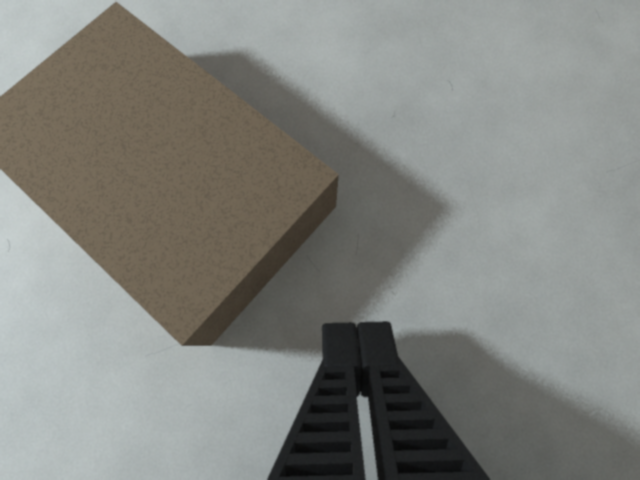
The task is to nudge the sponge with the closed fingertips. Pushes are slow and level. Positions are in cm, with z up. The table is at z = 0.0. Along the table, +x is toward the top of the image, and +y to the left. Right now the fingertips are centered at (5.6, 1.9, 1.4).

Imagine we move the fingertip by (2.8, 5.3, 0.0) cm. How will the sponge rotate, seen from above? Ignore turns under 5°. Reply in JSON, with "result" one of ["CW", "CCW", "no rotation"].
{"result": "CW"}
